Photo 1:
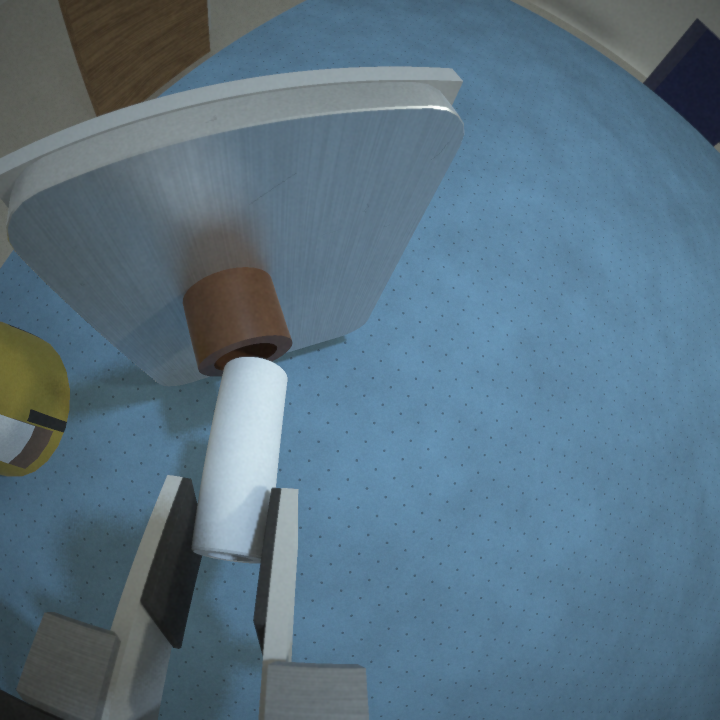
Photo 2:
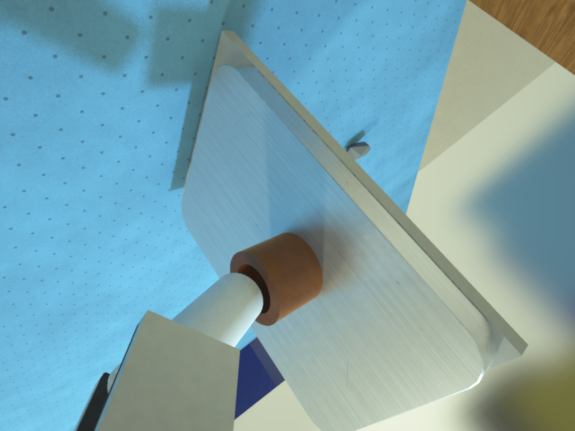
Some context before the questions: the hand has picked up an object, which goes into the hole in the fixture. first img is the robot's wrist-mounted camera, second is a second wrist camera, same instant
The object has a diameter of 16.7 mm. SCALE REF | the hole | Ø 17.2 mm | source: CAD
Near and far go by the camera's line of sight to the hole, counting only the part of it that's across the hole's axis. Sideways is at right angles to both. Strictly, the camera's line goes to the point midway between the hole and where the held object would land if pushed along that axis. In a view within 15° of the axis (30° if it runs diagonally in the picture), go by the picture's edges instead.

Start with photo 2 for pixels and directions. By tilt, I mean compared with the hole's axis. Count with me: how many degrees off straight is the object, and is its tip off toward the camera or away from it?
28.5 degrees, away from the camera.
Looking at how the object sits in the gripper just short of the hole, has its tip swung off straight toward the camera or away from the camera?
Its tip has swung 28.5° away from the camera.
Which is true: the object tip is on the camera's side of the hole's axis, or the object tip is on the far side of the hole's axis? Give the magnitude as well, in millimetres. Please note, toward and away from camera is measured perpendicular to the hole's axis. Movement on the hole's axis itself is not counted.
0.9 mm to the far side
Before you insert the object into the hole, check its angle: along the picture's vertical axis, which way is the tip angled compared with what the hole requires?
Up
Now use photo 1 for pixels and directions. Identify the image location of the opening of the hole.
[245, 357]
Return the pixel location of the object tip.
[255, 376]
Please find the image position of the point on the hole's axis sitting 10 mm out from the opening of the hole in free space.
[257, 393]
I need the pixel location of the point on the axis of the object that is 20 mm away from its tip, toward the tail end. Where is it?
[243, 448]
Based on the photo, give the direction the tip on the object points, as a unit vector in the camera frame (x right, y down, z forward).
[0.00, -0.81, 0.59]
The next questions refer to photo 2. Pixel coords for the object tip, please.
[238, 297]
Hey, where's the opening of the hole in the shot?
[253, 288]
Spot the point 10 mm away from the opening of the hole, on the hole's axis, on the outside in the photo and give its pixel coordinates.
[227, 302]
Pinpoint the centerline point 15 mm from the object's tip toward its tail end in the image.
[215, 322]
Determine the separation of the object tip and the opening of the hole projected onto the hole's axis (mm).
5.6
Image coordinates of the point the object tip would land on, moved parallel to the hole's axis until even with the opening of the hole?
[252, 290]
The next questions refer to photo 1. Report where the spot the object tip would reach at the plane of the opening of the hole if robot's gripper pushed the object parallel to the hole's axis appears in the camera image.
[249, 356]
